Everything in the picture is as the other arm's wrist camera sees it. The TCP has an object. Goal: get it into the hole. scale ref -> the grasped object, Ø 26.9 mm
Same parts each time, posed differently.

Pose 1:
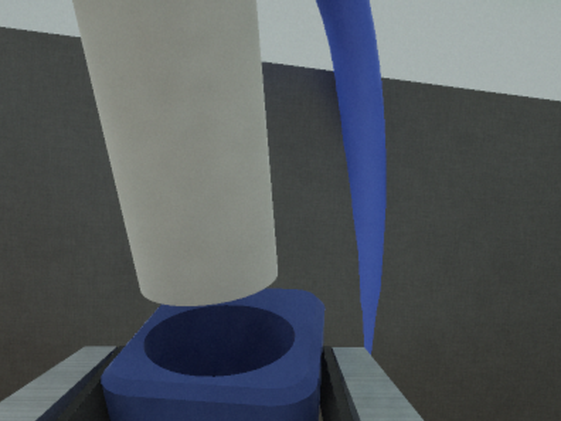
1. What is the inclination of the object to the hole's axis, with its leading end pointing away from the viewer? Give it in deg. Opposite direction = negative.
-1
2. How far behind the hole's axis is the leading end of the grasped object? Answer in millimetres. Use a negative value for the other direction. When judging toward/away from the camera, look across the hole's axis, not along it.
3.9
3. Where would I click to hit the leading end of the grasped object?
(209, 277)

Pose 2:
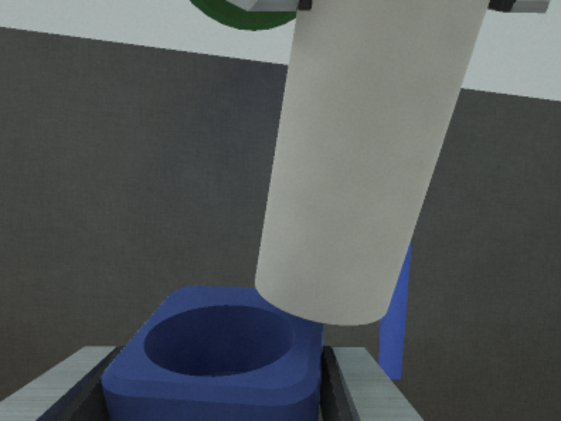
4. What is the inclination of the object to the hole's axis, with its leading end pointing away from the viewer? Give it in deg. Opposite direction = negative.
2
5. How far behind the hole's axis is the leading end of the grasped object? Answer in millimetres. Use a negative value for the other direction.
3.6
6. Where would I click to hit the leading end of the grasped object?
(321, 291)

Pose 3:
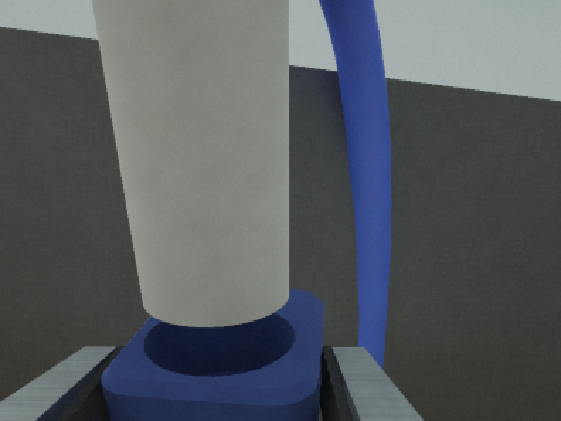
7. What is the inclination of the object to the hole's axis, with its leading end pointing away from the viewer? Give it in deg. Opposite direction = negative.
0
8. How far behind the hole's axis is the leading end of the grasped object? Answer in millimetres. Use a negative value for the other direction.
-2.4
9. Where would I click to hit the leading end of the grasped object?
(217, 294)

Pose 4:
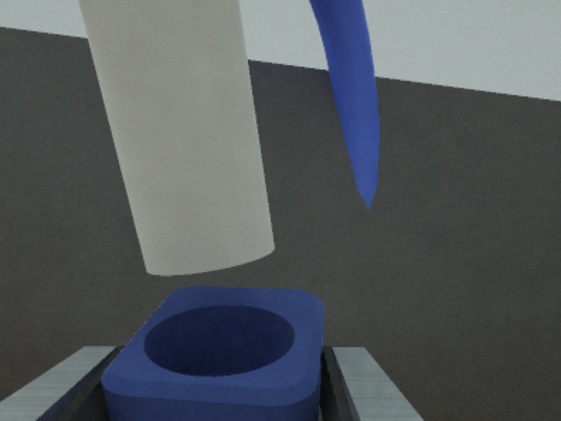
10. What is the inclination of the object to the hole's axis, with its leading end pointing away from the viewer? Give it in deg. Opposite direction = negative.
-8
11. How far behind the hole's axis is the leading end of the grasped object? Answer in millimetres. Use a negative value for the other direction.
11.3
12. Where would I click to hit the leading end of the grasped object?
(211, 257)

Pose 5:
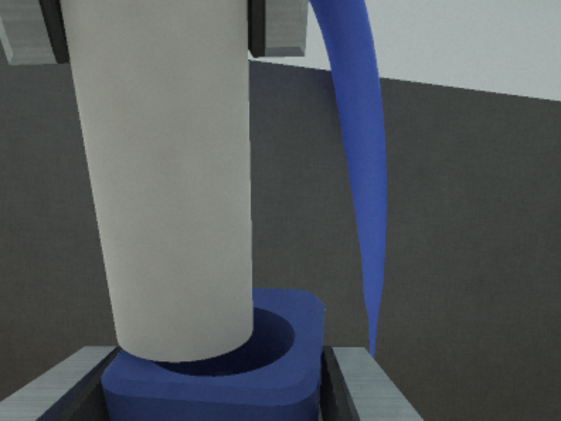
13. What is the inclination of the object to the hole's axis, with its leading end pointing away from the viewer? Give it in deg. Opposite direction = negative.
-2
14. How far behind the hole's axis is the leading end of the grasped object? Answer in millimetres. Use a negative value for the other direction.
2.2
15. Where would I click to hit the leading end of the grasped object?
(186, 329)

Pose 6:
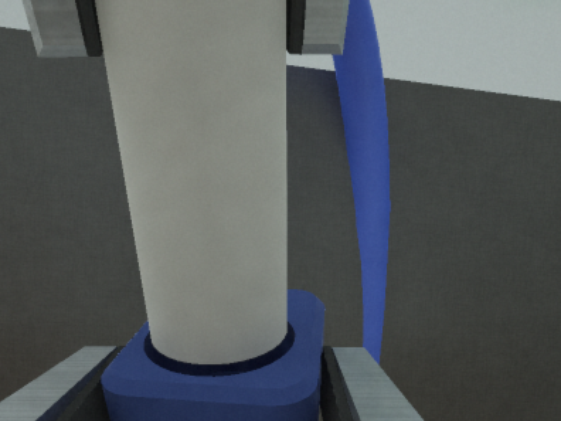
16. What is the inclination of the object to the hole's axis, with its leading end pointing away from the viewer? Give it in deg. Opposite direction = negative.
0
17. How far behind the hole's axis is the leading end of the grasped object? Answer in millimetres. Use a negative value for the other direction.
0.0
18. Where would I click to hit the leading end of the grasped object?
(219, 329)

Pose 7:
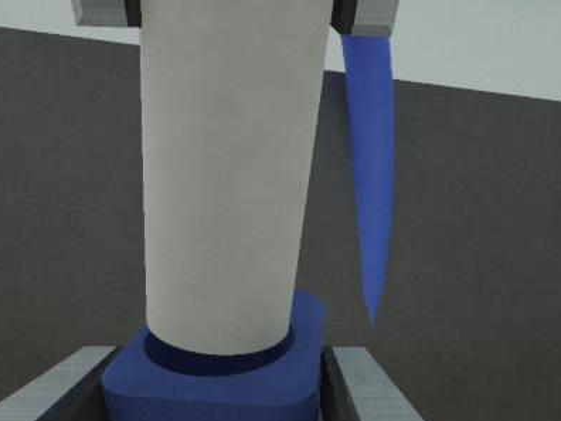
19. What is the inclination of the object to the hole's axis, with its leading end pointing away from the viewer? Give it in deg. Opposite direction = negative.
0
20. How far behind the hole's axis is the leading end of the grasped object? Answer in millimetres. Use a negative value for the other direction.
-2.1
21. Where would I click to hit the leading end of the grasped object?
(219, 320)

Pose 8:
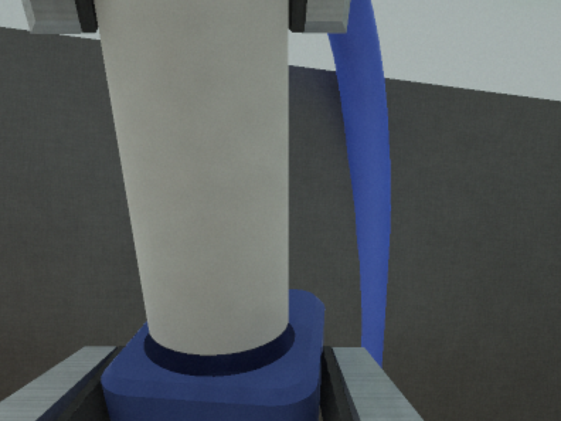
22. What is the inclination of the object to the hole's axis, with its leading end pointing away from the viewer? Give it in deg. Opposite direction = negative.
0
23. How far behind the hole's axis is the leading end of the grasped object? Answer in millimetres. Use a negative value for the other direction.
-1.2
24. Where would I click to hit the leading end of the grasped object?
(219, 320)
